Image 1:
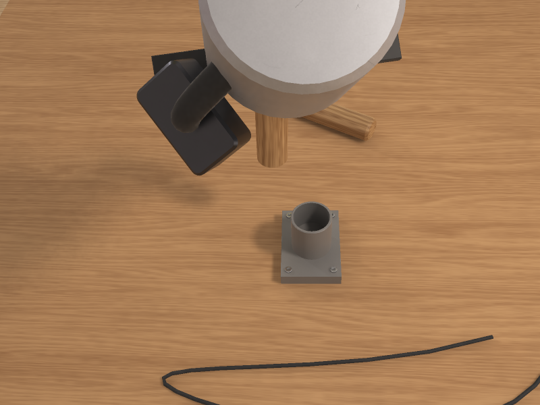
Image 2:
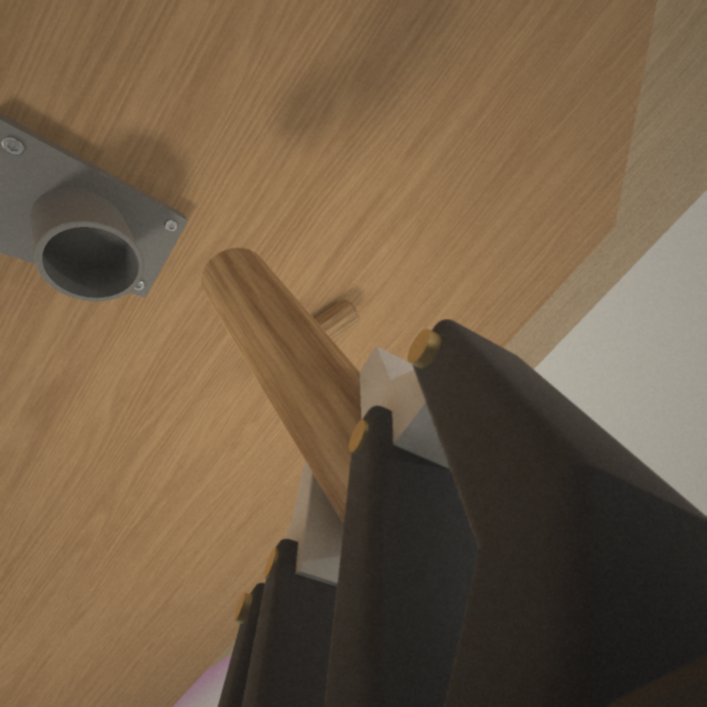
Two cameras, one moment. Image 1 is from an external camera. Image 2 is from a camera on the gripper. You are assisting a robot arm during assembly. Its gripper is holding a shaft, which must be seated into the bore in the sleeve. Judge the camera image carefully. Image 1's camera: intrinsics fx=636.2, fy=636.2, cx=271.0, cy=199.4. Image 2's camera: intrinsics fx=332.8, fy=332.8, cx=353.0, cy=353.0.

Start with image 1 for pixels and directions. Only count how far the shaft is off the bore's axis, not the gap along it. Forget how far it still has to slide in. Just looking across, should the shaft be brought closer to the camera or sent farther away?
closer
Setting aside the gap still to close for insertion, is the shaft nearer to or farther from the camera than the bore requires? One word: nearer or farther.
farther
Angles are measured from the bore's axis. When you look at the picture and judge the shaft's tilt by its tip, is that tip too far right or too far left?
The tip is too far left.
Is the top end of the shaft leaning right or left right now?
Right
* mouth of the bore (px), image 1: (311,216)
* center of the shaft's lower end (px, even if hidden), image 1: (272,158)
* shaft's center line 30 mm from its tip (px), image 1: (271,126)
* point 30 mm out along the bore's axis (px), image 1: (311,188)
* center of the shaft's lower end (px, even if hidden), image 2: (233,275)
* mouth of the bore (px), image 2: (94,264)
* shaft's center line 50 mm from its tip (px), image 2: (311,382)
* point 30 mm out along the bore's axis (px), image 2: (110,313)
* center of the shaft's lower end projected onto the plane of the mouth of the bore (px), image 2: (199,232)
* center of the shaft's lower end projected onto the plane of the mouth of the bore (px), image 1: (274,191)
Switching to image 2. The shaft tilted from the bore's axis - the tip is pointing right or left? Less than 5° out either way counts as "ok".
ok
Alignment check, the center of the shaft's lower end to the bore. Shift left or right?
left
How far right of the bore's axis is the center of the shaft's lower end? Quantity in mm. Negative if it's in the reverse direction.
35
